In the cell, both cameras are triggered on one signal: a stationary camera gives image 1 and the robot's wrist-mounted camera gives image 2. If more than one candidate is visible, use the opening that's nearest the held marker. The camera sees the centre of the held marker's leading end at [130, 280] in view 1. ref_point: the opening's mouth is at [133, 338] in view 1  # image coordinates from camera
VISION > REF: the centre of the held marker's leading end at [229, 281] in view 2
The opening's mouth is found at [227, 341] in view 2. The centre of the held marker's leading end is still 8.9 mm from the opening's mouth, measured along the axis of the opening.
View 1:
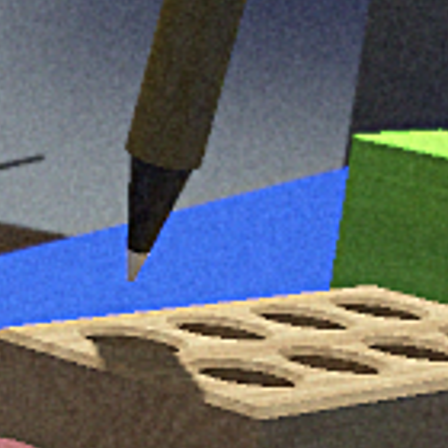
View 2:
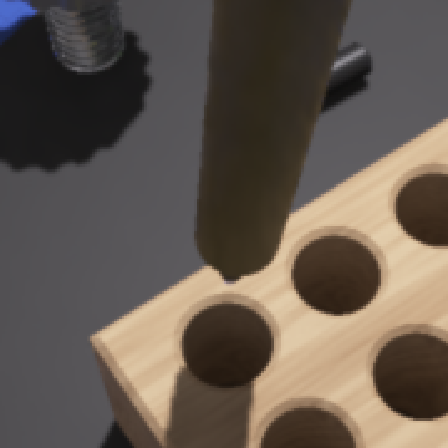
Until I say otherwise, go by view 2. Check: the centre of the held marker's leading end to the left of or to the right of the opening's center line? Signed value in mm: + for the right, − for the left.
0.8
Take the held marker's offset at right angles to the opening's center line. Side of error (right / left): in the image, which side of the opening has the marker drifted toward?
Right
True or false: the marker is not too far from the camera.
False
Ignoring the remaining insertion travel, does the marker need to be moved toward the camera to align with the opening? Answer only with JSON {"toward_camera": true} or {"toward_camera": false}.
{"toward_camera": true}
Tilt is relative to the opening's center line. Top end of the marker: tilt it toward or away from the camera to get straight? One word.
away
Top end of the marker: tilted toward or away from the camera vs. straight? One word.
toward
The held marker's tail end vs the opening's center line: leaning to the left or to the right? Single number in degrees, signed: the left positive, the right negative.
-4
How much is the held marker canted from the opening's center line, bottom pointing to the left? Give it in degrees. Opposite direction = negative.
4
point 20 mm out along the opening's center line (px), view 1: [148, 229]
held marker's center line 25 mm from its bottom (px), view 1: [164, 151]
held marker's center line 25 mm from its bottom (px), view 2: [238, 234]
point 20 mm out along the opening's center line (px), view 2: [225, 295]
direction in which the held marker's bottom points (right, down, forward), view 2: [-0.09, 0.35, 0.93]
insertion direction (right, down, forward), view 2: [-0.02, 0.48, 0.88]
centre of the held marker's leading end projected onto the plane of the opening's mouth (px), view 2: [230, 302]
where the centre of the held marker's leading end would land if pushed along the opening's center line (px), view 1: [123, 328]
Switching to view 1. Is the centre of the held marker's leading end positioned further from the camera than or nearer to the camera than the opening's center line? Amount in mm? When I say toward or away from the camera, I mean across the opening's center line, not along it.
further, 7.9 mm
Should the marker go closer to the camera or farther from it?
Closer
